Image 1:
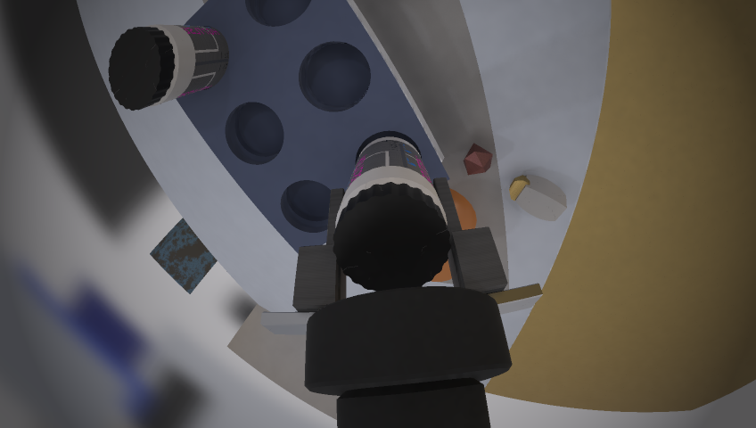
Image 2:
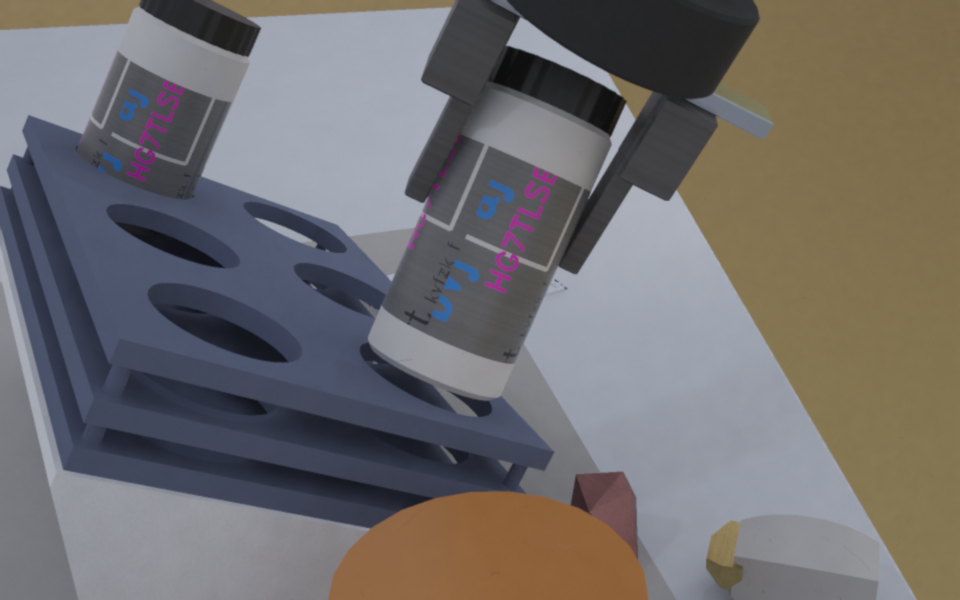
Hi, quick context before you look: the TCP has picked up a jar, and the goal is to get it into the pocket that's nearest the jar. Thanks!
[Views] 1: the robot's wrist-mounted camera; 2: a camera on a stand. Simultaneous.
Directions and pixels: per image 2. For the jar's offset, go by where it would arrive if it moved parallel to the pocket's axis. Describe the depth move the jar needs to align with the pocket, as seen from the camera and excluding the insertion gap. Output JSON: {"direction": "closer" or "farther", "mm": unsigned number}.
{"direction": "farther", "mm": 2.8}
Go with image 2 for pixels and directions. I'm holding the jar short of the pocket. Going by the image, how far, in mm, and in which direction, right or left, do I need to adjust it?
0.6 mm, left
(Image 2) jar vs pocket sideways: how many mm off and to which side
0.6 mm, right
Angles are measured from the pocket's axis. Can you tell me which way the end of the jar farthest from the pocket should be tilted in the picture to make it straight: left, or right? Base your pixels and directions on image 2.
Right
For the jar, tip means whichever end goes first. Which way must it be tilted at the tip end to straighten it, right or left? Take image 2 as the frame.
left
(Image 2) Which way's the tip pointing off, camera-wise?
Toward the camera.
